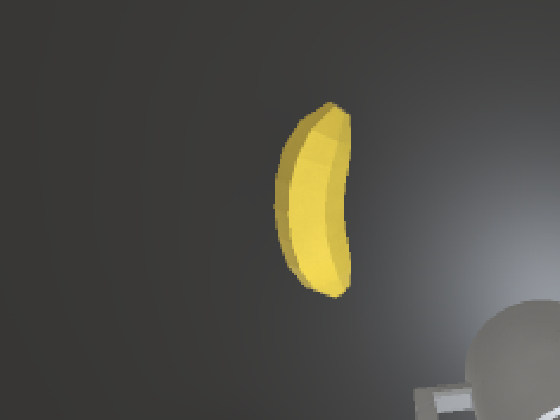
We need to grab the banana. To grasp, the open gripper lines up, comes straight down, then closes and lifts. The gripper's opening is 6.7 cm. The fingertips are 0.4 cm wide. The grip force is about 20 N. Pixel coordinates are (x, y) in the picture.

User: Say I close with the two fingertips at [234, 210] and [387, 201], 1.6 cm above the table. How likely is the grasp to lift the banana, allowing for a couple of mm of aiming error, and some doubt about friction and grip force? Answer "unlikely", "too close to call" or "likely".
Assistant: too close to call
